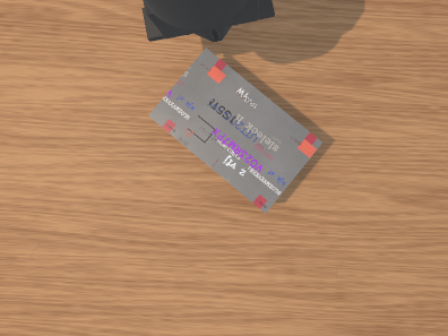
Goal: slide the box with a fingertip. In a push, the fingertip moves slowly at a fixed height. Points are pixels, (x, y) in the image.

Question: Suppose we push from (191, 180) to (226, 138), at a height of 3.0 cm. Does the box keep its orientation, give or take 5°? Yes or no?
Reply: Yes
